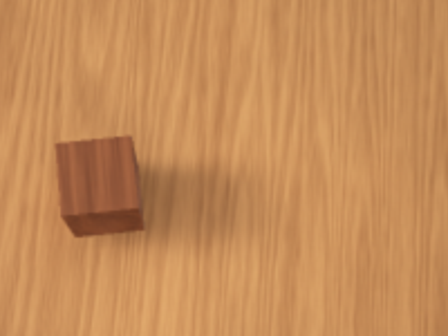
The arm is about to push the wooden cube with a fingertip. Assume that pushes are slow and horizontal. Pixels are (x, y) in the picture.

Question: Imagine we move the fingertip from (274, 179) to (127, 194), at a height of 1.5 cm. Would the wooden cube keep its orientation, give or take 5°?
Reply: No

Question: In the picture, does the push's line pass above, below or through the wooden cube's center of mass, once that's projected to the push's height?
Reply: Below it

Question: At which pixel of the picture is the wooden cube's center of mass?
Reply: (101, 188)

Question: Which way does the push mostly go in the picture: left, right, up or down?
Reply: left
